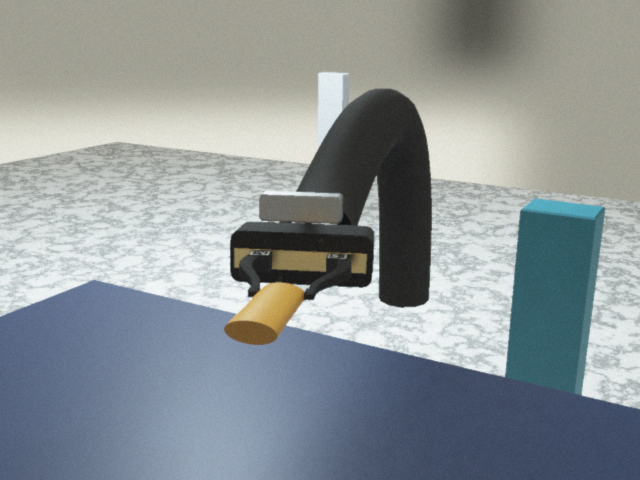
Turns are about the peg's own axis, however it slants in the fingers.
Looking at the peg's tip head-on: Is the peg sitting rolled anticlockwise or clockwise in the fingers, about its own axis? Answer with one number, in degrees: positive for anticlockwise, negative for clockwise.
-4
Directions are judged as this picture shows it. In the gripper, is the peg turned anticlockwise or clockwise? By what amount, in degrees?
clockwise, 4 deg
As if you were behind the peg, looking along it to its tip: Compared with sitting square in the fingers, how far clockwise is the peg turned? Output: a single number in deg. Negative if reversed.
-4
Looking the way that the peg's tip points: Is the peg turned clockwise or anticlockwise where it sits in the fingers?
anticlockwise
